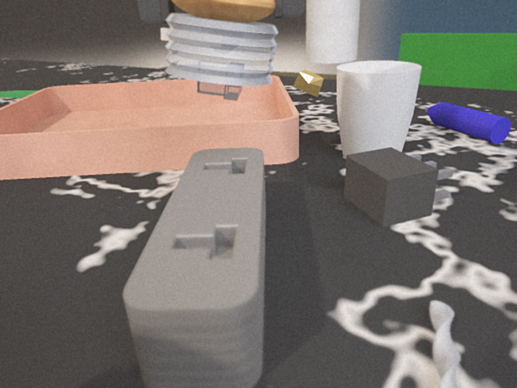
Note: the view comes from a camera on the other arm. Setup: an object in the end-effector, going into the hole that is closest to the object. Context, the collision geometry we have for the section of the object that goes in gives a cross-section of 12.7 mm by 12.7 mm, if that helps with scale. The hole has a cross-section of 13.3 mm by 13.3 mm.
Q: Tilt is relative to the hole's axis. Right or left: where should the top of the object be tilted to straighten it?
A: left
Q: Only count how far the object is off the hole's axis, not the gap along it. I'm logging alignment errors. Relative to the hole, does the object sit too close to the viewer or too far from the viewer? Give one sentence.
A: It sits too far from the viewer.
